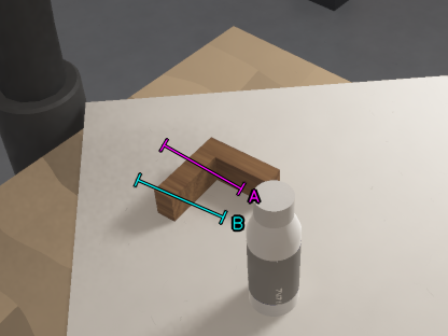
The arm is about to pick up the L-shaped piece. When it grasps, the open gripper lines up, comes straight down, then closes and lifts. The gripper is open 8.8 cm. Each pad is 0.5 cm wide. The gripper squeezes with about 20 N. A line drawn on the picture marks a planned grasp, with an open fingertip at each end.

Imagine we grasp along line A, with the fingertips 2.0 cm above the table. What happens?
It's held firmly, and lifts cleanly.
